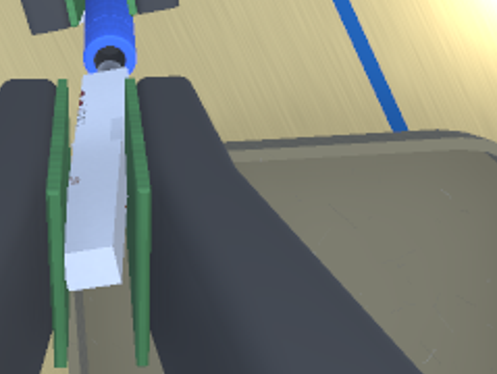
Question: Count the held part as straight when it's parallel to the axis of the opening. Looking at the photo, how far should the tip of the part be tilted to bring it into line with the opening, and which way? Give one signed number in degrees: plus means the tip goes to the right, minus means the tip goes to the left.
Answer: -2°

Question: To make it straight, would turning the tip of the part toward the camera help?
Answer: Yes

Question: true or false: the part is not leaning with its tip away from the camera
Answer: false

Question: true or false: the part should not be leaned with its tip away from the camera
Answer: true
